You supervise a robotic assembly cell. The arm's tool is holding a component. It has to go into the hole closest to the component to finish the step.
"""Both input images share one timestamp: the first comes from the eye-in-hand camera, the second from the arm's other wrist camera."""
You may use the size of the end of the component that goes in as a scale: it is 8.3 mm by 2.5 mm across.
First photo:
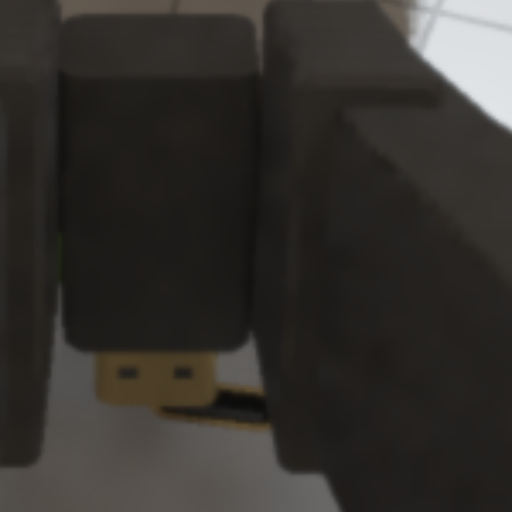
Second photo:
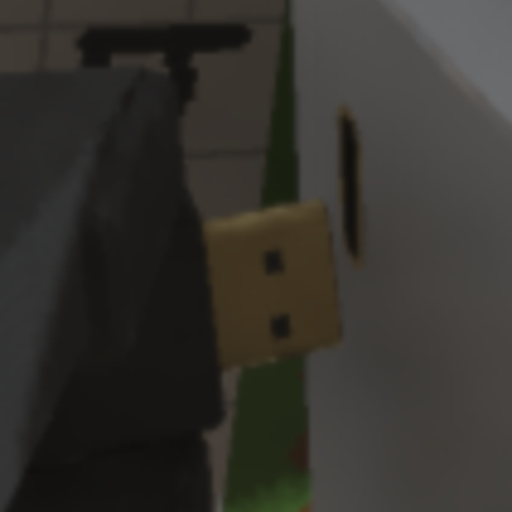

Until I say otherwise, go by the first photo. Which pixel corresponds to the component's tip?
(155, 395)

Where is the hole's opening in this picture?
(215, 403)

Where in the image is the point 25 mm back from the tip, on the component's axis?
(158, 89)

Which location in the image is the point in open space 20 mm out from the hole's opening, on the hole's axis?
(234, 192)

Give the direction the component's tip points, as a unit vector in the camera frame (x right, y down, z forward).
[0.01, 0.84, 0.53]

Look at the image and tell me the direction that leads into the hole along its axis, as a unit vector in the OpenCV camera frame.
[-0.01, 0.79, 0.62]

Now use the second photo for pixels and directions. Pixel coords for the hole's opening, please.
(351, 187)

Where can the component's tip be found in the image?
(332, 272)

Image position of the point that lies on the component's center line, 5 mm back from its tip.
(241, 291)

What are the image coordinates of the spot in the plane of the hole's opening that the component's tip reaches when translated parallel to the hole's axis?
(361, 265)

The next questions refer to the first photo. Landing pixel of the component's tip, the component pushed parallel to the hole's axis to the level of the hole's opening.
(154, 410)

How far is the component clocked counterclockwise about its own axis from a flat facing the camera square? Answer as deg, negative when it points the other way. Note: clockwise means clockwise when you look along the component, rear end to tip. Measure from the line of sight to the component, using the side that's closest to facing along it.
0.9

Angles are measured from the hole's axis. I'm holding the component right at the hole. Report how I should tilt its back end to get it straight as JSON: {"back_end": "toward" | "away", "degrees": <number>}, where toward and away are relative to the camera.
{"back_end": "toward", "degrees": 5.7}

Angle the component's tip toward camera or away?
away

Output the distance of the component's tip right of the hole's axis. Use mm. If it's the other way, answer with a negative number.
-4.1

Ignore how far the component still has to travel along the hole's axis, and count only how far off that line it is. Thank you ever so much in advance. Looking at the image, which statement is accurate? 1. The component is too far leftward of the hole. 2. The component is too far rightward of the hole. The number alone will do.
1

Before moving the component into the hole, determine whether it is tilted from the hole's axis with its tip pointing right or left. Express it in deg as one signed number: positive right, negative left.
1.9

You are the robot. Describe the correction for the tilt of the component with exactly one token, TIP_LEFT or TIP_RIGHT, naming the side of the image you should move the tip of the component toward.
TIP_LEFT

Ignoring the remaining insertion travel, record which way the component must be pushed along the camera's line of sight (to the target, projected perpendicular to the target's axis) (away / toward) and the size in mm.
Away, 1.0 mm

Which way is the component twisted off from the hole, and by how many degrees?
Counterclockwise, 7.9°

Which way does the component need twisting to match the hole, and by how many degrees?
Clockwise, 7.9°
